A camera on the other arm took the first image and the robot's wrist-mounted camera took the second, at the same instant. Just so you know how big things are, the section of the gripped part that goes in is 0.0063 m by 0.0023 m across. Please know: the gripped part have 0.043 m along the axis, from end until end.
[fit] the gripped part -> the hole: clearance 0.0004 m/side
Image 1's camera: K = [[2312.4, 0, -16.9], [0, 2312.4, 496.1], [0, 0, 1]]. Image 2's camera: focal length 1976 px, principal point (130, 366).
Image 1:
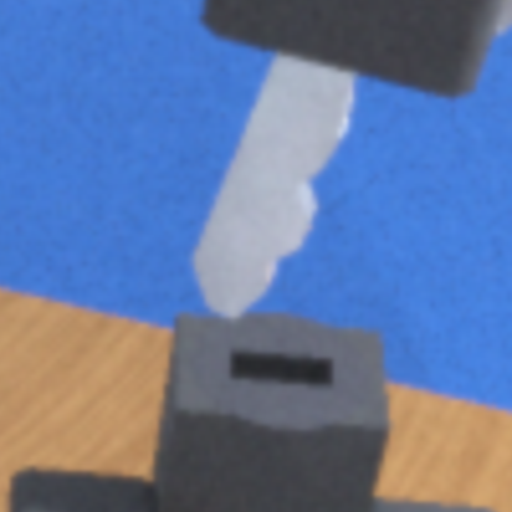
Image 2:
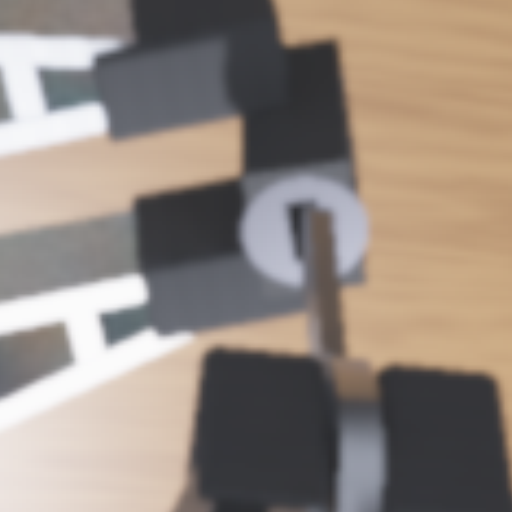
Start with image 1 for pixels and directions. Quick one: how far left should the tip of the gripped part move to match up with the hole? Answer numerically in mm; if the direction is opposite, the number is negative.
-4

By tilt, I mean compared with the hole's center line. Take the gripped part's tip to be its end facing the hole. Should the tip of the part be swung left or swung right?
It should be swung right.

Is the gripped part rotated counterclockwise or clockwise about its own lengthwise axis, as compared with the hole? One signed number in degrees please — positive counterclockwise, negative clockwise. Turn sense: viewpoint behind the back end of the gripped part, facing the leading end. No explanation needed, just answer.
-16

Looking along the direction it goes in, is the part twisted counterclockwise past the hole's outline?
No.

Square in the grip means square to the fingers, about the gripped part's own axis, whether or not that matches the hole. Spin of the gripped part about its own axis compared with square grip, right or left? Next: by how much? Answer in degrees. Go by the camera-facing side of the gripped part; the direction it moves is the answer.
0°

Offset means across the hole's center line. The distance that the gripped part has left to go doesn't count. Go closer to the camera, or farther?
Closer.
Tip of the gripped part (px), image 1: (225, 304)
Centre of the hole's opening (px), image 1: (281, 369)
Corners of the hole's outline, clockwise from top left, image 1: (229, 350), (331, 359), (333, 388), (230, 378)
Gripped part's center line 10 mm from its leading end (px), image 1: (276, 186)
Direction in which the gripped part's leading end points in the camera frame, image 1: [-0.25, 0.70, 0.67]
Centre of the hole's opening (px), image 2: (305, 231)
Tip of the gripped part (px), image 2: (314, 213)
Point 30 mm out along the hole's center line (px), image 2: (313, 421)
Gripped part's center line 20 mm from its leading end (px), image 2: (328, 370)
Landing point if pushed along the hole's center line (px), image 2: (313, 191)
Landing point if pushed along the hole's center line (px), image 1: (217, 350)
